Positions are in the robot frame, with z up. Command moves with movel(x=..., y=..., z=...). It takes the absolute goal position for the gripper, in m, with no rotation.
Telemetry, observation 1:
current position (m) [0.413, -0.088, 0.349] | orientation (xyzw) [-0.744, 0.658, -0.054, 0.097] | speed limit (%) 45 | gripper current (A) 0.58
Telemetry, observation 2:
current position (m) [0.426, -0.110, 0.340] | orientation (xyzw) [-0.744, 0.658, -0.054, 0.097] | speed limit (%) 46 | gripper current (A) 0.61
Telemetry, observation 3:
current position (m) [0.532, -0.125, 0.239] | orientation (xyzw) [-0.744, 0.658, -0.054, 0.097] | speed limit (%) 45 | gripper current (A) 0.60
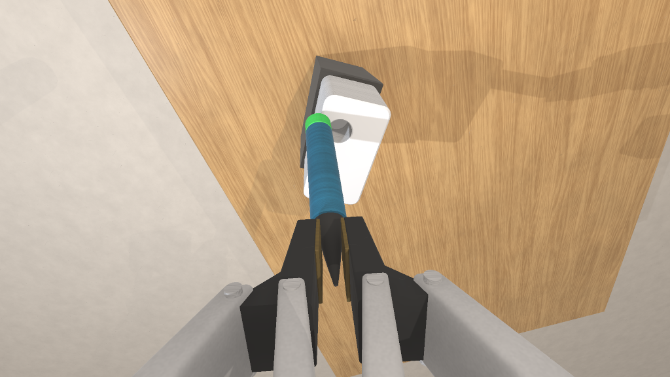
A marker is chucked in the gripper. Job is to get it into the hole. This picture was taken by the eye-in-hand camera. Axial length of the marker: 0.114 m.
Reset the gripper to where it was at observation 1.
movel(x=0.413, y=-0.088, z=0.349)

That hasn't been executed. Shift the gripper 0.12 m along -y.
movel(x=0.532, y=-0.245, z=0.239)
